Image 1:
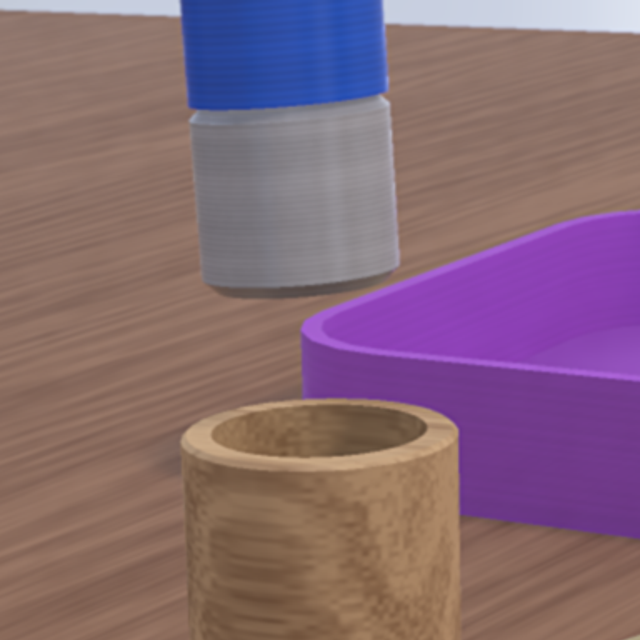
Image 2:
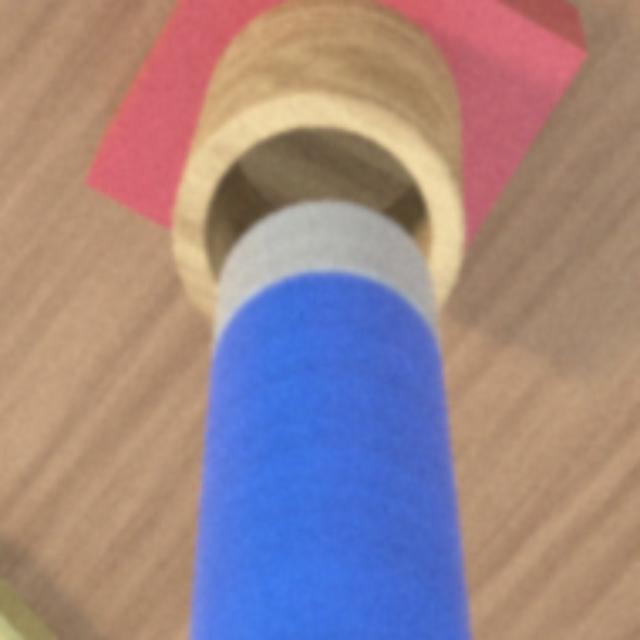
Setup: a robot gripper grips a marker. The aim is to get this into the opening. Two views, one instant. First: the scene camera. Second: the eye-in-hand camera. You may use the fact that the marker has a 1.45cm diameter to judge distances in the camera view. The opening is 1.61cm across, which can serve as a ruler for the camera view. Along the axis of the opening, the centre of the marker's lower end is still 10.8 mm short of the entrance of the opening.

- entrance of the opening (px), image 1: x=318, y=430
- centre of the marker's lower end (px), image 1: x=301, y=284
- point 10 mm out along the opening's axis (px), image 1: x=314, y=297
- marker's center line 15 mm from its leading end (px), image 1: x=286, y=78
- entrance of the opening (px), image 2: x=317, y=236
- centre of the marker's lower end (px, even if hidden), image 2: x=325, y=298
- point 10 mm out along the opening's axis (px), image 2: x=312, y=281
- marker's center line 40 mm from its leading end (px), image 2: x=329, y=571
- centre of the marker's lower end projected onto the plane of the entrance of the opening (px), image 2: x=331, y=250
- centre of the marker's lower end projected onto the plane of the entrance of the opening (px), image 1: x=305, y=427
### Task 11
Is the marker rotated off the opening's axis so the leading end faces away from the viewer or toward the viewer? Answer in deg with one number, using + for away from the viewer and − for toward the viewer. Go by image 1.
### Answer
-3
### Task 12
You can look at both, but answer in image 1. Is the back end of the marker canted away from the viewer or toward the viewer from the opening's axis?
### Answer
away
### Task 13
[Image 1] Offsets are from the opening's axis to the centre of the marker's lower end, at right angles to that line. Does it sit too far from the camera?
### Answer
Yes.
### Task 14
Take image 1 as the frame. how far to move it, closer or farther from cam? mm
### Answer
closer, 1 mm
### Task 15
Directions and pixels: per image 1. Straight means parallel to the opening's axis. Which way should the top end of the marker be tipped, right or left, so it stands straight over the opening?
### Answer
It should be tipped right.
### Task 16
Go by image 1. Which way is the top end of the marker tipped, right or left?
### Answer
It's tipped left.
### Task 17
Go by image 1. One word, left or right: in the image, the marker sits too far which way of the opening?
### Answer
left
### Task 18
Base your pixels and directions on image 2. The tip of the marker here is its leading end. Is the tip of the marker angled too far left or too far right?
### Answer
Too far left
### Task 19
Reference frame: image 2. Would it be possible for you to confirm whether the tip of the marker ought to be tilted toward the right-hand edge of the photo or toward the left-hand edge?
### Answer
It ought to be tilted toward the right-hand edge.
